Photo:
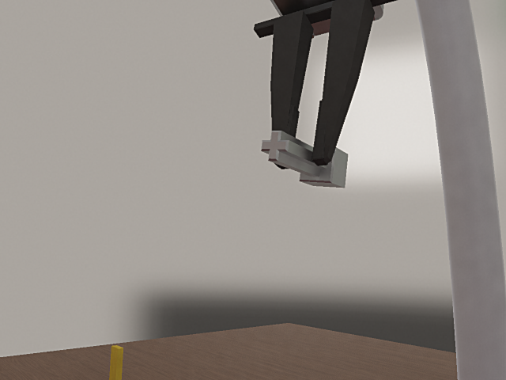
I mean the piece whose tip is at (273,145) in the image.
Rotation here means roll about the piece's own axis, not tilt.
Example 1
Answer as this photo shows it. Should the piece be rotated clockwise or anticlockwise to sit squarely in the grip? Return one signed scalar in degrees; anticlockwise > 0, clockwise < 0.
7
